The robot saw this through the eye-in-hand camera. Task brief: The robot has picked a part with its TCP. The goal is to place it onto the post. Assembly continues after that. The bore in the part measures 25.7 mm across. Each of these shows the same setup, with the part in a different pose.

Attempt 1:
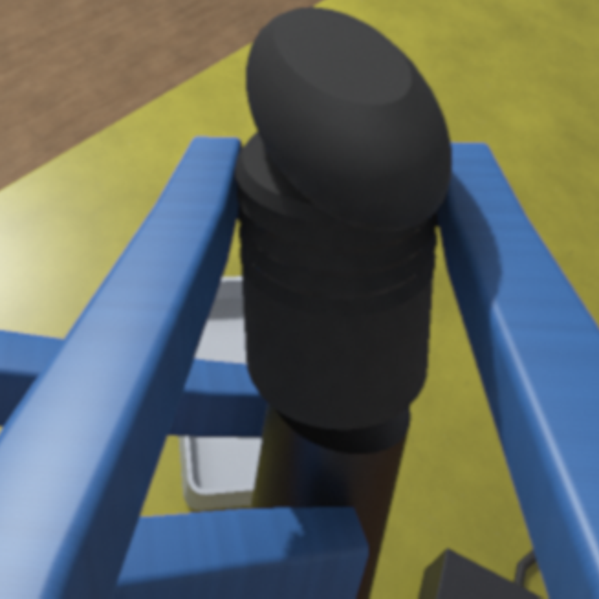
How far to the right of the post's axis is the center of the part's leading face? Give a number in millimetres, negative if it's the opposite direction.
-2

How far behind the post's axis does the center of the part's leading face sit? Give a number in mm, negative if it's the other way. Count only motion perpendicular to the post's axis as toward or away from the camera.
1
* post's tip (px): [340, 399]
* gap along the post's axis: 7 mm

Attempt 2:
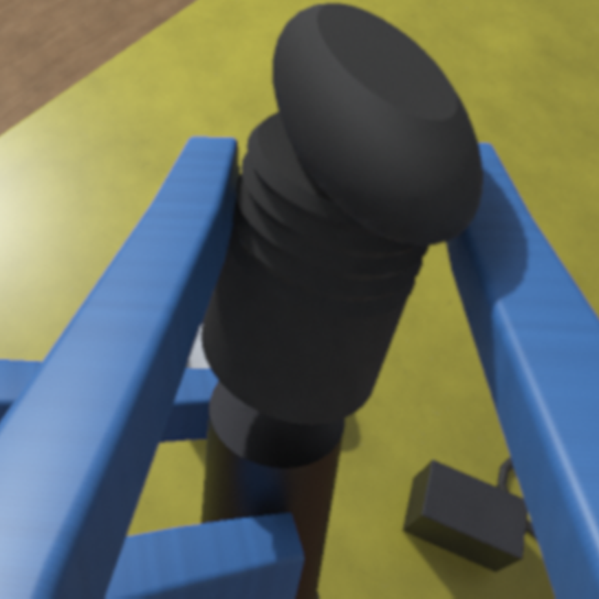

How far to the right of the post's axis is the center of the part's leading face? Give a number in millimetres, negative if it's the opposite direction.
1
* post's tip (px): [277, 409]
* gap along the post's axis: 13 mm

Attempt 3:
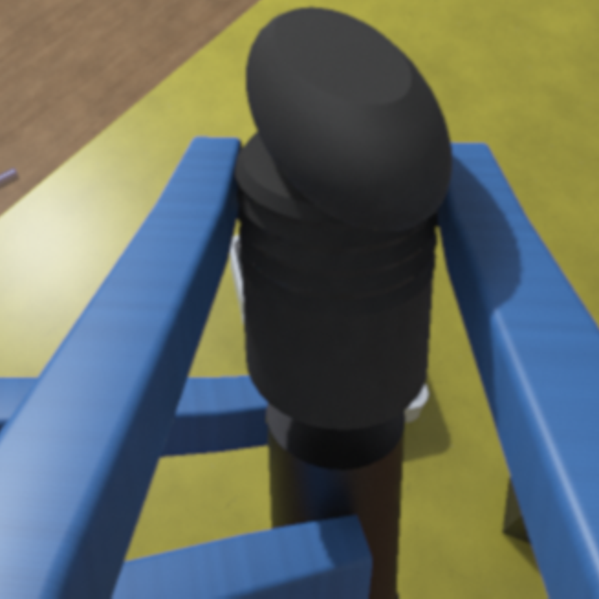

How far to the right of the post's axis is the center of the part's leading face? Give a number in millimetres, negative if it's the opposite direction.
0

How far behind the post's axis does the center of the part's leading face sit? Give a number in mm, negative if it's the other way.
0
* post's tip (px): [335, 410]
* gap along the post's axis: 12 mm

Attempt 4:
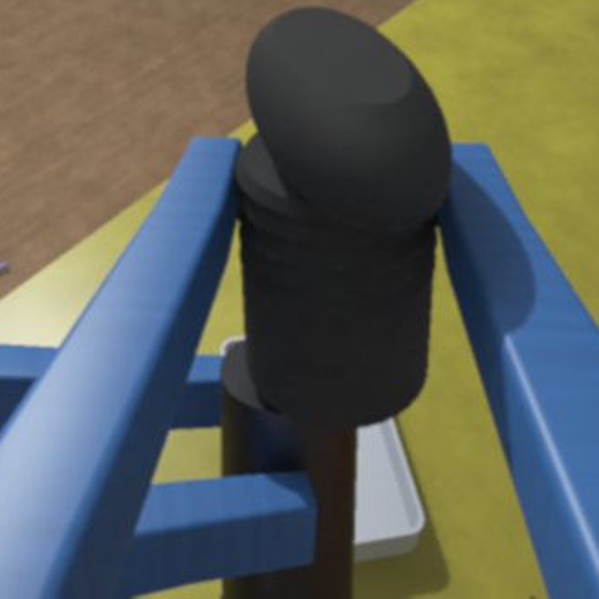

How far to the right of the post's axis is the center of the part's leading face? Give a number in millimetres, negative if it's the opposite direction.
8

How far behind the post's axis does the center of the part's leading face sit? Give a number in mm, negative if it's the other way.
-1
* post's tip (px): [289, 369]
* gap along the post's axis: 4 mm

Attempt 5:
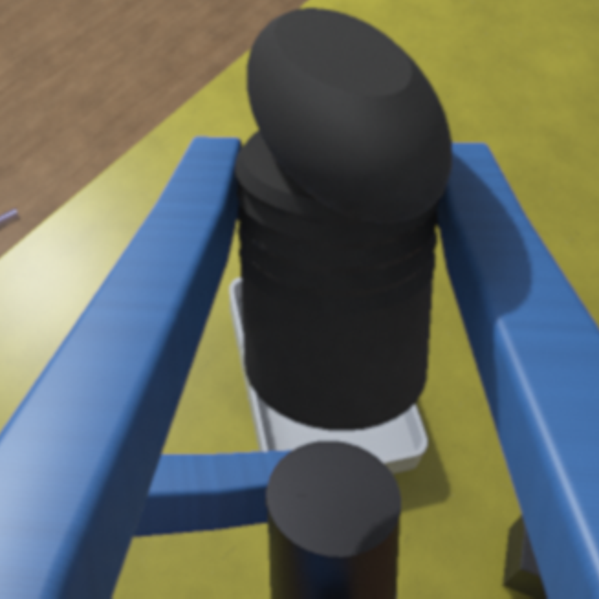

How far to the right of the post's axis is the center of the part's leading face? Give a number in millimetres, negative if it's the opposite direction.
0

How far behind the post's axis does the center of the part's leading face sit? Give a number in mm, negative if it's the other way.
0
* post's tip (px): [333, 493]
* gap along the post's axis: 29 mm

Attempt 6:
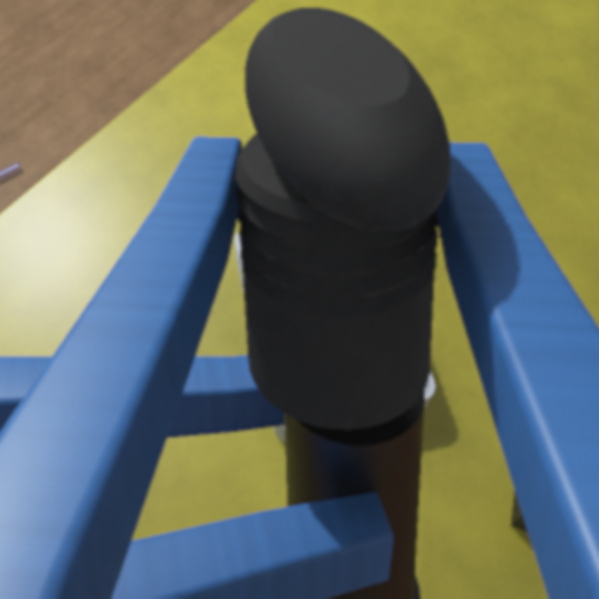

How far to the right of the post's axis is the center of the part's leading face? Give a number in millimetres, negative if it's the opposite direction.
-3

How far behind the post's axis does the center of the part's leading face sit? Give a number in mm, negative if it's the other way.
0
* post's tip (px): [353, 387]
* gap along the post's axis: 6 mm

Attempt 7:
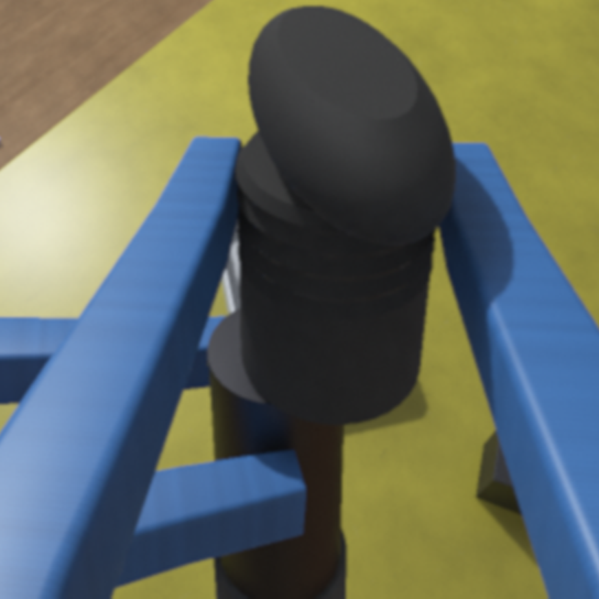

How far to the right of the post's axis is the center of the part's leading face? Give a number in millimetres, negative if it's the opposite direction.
9

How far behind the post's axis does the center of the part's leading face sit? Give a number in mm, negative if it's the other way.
-1
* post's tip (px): [276, 348]
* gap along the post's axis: 1 mm

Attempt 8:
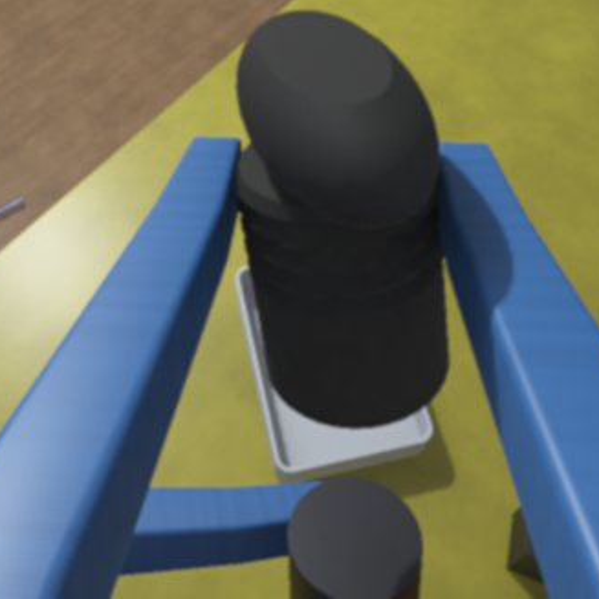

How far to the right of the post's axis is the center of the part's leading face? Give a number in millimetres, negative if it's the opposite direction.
0

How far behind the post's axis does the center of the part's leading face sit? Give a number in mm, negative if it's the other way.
5
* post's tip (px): [354, 535]
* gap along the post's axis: 36 mm
